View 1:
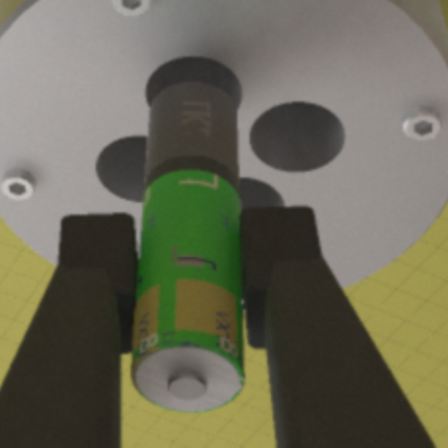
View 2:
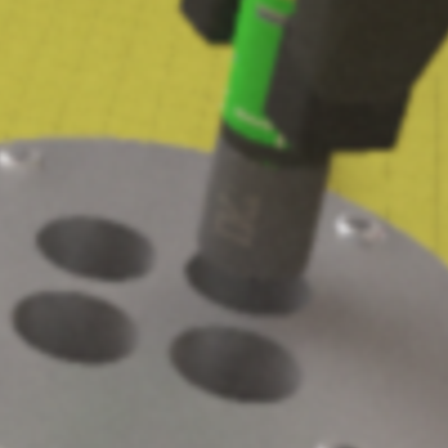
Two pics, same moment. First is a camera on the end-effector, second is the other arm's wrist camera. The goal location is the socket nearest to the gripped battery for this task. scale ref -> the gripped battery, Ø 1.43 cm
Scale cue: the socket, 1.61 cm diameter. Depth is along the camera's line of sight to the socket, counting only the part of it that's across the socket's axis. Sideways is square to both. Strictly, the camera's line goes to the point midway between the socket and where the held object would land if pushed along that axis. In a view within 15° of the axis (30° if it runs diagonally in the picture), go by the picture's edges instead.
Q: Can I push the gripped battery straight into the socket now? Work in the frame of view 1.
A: Yes. It's lined up and straight, so guide it straight in.

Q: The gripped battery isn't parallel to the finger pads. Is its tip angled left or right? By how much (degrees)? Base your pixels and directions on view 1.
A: 3 deg right
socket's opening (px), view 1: (193, 94)
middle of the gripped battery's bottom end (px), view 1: (193, 114)
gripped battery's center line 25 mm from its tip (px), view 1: (190, 229)
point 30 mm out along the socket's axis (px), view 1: (190, 230)
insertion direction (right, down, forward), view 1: [0.07, -0.56, 0.82]
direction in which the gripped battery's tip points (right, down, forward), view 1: [0.07, -0.56, 0.82]
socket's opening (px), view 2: (247, 281)
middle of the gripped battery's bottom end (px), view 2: (252, 251)
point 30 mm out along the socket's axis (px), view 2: (290, 83)
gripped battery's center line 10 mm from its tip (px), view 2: (265, 187)
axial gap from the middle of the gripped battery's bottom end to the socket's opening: 4.7 mm
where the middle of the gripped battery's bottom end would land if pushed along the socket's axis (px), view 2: (245, 281)
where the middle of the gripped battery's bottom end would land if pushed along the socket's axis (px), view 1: (193, 95)
